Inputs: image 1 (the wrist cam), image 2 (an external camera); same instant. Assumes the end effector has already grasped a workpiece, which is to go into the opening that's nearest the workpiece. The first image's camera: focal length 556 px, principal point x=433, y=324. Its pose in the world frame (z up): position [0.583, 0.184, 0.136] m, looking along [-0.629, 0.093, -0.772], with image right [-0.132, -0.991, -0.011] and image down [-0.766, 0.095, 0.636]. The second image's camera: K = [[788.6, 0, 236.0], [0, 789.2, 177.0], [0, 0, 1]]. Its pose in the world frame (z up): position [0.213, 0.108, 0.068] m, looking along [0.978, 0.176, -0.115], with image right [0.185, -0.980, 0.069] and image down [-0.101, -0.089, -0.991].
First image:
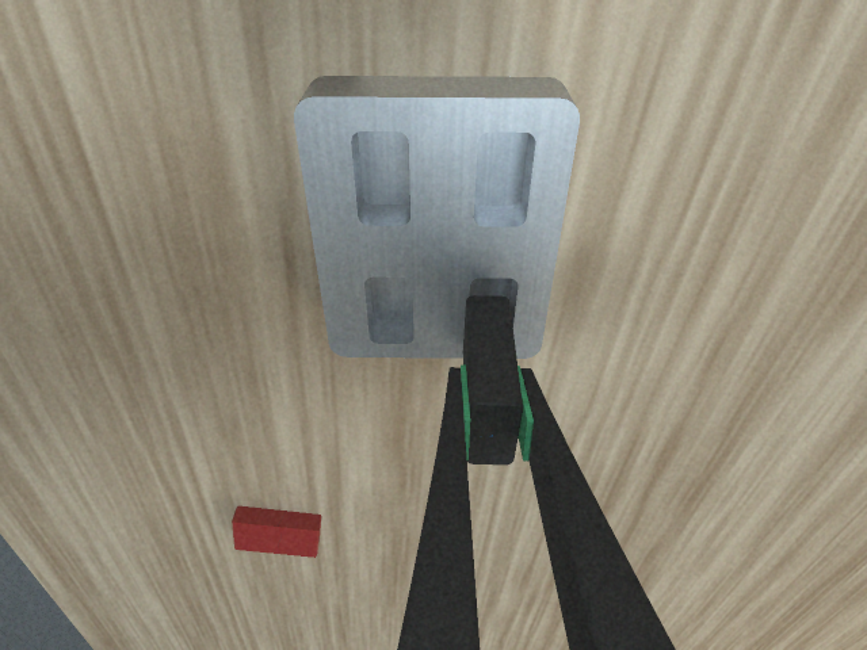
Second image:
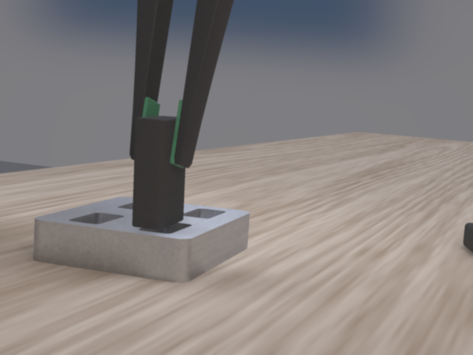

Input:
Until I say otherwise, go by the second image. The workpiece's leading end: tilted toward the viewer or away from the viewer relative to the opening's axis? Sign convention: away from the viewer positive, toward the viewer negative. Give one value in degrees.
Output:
1

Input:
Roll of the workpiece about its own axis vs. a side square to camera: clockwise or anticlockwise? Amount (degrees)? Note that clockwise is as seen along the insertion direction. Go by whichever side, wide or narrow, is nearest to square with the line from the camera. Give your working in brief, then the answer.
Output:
Across its leading end, its midline runs from x=144, y=221 to x=171, y=224
Square to the camera, that would run from x=143, y=222 to x=173, y=223
So it's rolled about 24° clockwise
Answer: 24° clockwise

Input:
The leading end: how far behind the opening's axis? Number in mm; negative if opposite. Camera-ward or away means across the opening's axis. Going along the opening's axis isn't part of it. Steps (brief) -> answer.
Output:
The second image: leading end at x=158, y=223, opening at x=166, y=227
The first image: leading end at x=485, y=326, opening at x=491, y=313
Let g be the gap along the axis, d the offset away from the second image's camera, and s the offset to the right in the second image
s ≈ -2.9 mm
In the second image it looks 1.2 mm out along the axis: 0.98 g + 0.18 d = 1.2
In the first image it looks 3.5 mm out along the axis: 0.62 g - 0.76 d - 0.19 s = 3.5
Solving: g = 1.7 mm, d = -2.5 mm
Answer: -2.5

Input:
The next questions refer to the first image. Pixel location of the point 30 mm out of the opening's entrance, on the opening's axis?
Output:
x=500, y=392

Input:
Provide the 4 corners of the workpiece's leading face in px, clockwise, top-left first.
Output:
x=467, y=295, x=508, y=296, x=501, y=354, x=464, y=353

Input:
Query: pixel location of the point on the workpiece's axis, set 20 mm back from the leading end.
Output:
x=488, y=378

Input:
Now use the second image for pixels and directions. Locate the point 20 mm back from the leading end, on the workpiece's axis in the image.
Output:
x=160, y=168

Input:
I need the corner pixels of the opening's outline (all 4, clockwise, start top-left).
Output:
x=136, y=229, x=162, y=220, x=194, y=224, x=169, y=234

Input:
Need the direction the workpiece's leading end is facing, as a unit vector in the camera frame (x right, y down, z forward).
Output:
[-0.05, 0.99, 0.13]

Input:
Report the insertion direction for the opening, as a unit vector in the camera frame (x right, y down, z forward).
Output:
[-0.07, 0.99, 0.11]

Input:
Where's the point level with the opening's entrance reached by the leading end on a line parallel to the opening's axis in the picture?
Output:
x=158, y=228

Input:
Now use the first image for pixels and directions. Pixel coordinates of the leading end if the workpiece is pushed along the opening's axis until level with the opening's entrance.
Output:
x=484, y=322
